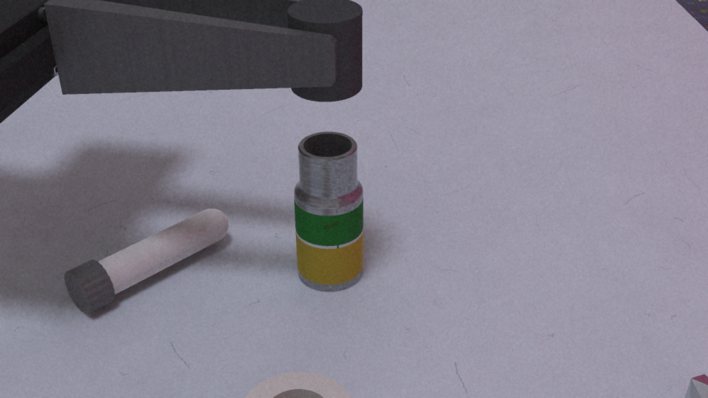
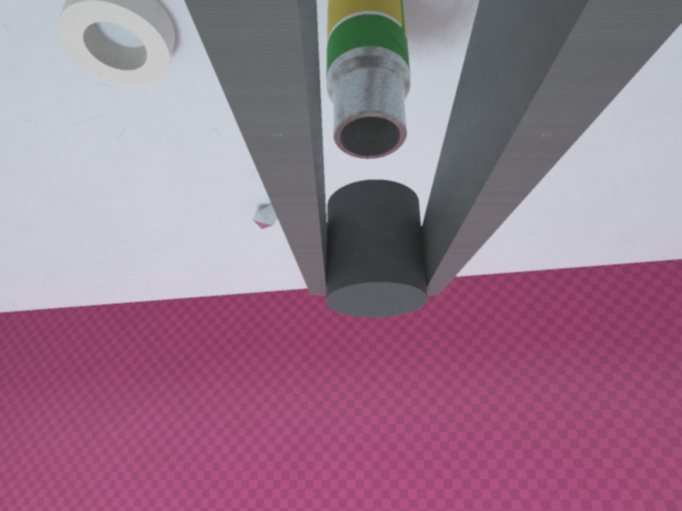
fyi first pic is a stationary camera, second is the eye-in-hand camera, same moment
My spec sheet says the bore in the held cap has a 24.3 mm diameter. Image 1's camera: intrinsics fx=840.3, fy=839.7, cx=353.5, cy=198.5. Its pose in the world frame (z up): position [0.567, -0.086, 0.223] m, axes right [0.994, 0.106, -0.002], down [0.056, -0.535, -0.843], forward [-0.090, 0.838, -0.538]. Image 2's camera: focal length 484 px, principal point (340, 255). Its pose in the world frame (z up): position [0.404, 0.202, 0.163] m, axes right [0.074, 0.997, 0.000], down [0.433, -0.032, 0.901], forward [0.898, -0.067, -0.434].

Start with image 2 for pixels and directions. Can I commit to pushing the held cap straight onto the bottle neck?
Yes. It's lined up and straight, so guide it straight on.
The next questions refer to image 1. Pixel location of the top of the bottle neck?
(327, 144)
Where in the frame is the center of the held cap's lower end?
(326, 86)
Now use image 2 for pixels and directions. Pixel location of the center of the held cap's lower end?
(372, 204)
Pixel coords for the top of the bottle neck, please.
(370, 137)
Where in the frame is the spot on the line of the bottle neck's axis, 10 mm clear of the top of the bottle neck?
(370, 163)
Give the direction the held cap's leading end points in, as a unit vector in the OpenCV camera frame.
[0.00, -0.90, 0.44]
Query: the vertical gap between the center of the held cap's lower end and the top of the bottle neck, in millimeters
25.1
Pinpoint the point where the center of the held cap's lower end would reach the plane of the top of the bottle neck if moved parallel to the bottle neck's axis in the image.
(370, 137)
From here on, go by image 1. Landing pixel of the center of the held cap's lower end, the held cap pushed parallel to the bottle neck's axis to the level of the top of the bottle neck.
(327, 144)
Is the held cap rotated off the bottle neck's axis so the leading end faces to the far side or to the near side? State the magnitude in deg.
0.1° to the near side
